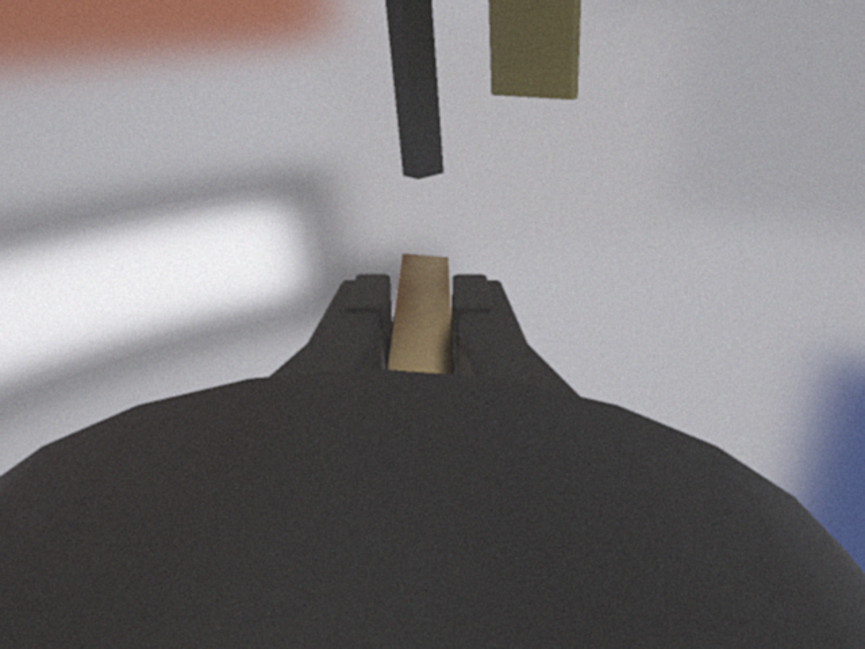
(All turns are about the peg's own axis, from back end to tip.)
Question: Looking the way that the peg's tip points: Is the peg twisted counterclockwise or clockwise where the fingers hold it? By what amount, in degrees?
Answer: 5° clockwise

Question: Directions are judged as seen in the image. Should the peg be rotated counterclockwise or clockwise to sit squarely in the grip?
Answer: Counterclockwise
